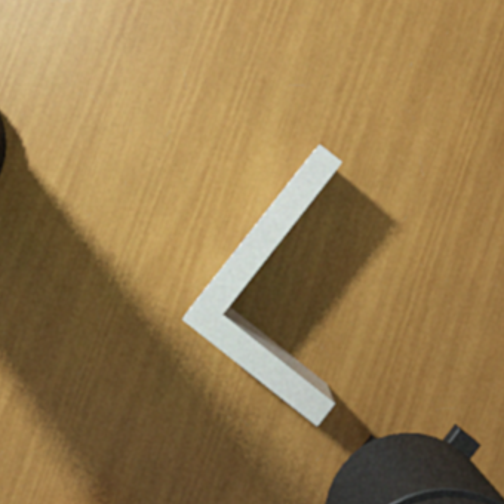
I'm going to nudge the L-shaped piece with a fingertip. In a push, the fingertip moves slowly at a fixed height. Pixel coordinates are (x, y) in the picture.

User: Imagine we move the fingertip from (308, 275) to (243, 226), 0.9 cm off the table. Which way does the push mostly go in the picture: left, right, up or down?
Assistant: left

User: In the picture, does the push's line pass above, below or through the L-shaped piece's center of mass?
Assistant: Above it

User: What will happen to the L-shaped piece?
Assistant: It slides, and turns counterclockwise by about 10° (seen from above).
